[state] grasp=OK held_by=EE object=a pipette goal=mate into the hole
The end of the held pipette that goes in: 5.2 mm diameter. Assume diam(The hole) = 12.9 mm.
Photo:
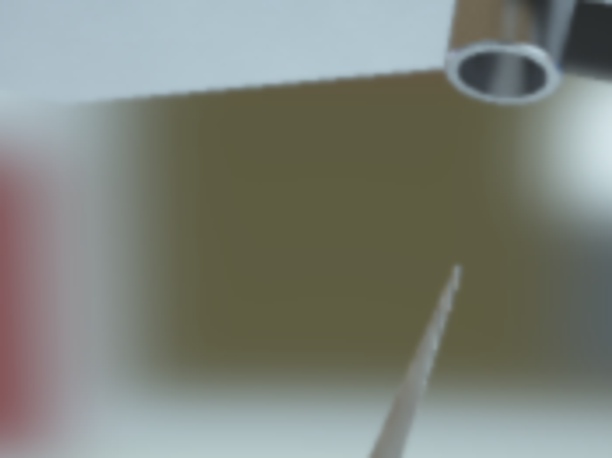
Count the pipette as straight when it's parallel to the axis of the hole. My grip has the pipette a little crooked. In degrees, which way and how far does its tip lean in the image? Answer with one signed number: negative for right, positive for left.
-11°
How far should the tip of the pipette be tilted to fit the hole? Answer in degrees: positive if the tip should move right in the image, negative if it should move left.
-11°
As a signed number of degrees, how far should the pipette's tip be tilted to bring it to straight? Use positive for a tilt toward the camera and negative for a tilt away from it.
+4°
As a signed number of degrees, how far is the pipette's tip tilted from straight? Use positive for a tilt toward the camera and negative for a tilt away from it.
-4°
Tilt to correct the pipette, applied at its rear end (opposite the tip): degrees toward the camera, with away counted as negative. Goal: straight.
-4°
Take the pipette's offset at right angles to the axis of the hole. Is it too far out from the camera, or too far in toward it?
Too far out from the camera, 11 mm.
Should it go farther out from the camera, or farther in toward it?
Farther in toward the camera, 11 mm.
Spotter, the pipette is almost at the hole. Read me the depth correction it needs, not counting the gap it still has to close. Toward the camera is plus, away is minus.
+11 mm
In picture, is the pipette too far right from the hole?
No
